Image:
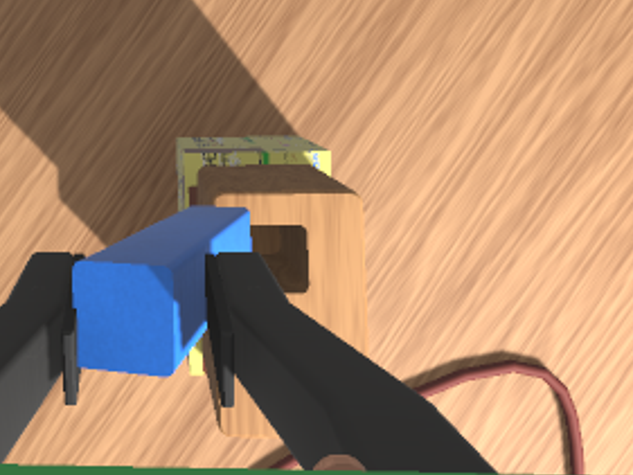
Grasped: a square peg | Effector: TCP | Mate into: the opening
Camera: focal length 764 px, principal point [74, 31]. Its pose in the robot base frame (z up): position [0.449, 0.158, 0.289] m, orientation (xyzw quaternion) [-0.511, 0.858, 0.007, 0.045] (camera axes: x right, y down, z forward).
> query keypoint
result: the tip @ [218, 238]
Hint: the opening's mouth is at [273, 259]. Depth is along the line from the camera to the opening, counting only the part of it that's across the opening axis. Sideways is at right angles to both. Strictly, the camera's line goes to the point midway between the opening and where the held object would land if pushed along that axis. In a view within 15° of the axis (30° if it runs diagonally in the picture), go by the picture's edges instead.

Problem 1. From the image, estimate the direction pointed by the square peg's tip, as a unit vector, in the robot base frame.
[-0.20, -0.20, -0.96]
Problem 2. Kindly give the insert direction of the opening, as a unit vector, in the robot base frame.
[0.00, 0.00, -1.00]
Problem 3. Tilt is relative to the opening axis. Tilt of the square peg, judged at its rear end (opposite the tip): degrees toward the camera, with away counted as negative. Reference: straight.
12°
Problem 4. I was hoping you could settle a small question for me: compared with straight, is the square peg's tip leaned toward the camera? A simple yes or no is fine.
No
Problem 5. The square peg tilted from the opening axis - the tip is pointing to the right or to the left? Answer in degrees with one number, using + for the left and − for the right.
-11
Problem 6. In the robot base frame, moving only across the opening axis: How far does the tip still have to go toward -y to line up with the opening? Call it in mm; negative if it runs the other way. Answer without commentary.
+9.8
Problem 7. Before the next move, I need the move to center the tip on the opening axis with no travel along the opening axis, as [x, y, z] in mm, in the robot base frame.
[-12.4, -9.8, 0.0]
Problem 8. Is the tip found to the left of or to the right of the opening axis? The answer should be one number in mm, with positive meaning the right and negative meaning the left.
-9.6
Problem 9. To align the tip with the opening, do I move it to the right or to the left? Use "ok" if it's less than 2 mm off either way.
Right
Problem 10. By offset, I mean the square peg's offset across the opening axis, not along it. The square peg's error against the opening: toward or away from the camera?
Toward
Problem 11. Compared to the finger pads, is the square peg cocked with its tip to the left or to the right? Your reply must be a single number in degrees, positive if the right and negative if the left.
+15
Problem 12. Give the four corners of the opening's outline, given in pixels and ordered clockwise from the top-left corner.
[237, 225], [307, 224], [309, 294], [239, 294]
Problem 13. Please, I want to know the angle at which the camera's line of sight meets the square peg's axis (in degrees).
13
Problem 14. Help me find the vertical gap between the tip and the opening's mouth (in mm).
4.8
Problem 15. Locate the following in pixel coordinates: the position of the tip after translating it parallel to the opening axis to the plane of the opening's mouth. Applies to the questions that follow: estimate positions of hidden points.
[217, 234]
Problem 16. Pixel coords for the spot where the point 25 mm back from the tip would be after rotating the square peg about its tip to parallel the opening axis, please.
[230, 264]
